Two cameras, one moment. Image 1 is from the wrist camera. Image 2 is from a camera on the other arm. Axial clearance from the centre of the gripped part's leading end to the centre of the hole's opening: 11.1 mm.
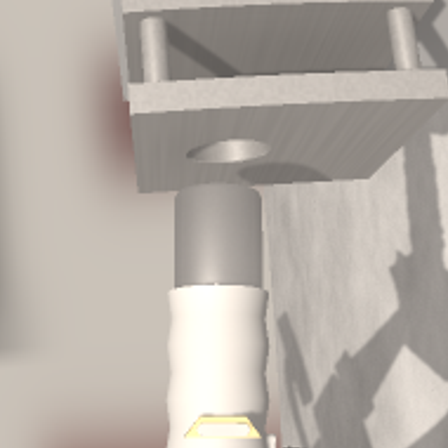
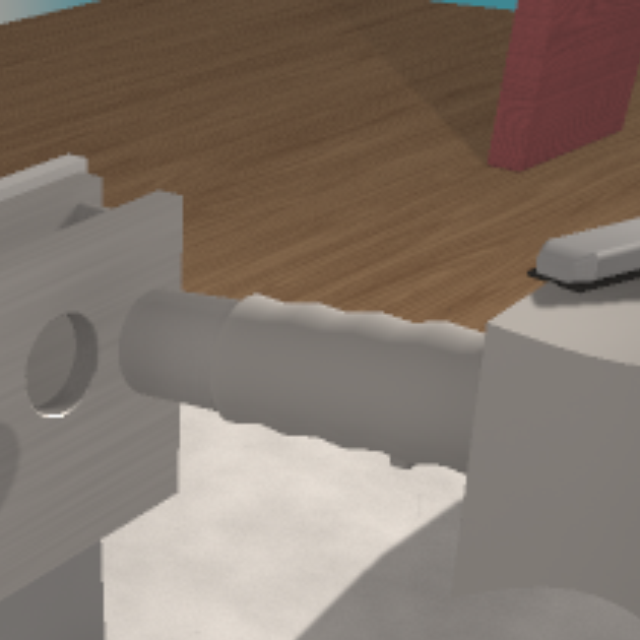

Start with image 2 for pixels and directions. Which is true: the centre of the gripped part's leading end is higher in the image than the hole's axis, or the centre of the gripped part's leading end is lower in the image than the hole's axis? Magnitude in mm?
higher, 8 mm
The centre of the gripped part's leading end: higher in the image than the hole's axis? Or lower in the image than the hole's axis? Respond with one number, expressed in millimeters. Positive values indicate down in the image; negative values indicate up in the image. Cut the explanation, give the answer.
-8
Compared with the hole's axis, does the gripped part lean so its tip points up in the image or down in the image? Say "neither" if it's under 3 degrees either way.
down
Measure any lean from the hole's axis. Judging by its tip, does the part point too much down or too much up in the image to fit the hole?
down
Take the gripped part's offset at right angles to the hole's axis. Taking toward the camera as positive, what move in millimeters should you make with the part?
6 mm
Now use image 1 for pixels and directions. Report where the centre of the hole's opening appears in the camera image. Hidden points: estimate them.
x=228, y=152
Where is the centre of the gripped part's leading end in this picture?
x=218, y=194
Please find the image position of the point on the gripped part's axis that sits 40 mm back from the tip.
x=217, y=400
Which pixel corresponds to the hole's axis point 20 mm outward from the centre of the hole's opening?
x=237, y=246
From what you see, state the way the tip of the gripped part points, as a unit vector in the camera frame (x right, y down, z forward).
[0.02, -0.99, 0.17]
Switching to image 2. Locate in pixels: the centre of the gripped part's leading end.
x=149, y=341
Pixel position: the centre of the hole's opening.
x=63, y=366
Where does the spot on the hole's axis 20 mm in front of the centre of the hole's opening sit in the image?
x=150, y=399
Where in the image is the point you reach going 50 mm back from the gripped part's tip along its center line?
x=427, y=394
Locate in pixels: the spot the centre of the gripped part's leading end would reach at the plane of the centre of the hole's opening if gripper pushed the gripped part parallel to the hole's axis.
x=101, y=325
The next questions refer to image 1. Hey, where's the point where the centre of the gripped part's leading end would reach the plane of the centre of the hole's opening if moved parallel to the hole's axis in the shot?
x=213, y=140
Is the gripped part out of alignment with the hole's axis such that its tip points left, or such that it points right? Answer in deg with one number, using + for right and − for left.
5
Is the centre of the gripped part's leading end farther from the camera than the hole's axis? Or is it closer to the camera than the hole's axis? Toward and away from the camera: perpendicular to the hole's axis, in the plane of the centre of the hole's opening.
closer
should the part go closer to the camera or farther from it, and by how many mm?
farther from the camera, 10 mm
